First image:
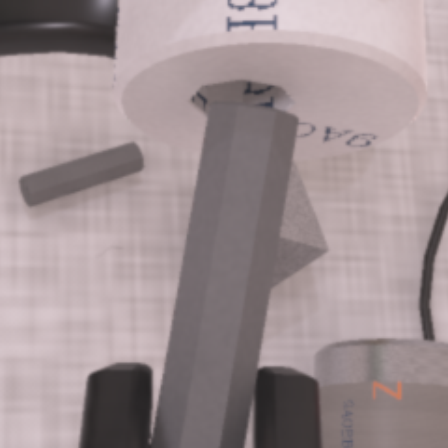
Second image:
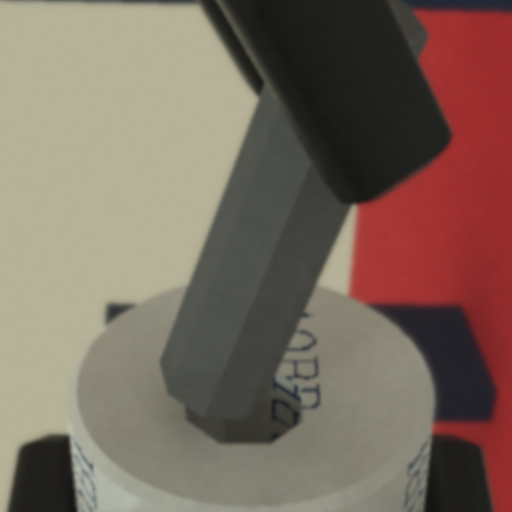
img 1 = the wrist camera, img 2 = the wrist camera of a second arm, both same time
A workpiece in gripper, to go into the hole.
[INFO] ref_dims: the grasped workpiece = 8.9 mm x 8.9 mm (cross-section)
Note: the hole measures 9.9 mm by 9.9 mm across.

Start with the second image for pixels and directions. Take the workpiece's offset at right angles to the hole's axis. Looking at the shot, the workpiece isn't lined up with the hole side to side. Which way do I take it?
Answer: Right
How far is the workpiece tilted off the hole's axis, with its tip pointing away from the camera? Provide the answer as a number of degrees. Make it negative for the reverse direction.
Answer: 2.7
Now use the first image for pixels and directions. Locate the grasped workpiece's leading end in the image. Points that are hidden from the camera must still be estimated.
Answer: (254, 109)
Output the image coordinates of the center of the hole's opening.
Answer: (241, 102)
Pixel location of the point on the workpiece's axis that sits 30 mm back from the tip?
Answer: (203, 407)
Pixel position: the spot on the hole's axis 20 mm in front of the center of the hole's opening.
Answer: (238, 290)
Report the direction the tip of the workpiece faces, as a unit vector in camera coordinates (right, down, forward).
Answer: [0.17, -0.98, 0.09]
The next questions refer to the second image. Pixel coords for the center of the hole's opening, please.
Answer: (245, 402)
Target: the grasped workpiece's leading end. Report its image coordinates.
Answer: (211, 383)
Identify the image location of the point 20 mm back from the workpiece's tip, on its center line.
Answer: (287, 200)
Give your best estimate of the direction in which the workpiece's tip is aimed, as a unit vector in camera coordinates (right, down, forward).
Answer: [-0.32, 0.79, 0.53]
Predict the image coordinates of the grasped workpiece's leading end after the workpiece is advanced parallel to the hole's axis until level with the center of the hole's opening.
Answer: (211, 400)
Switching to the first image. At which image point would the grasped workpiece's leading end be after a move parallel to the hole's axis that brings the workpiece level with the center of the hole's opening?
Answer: (254, 91)
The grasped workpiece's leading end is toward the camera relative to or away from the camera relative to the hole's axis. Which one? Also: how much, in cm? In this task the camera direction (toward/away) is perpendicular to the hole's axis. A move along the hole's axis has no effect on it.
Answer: toward, 0.3 cm
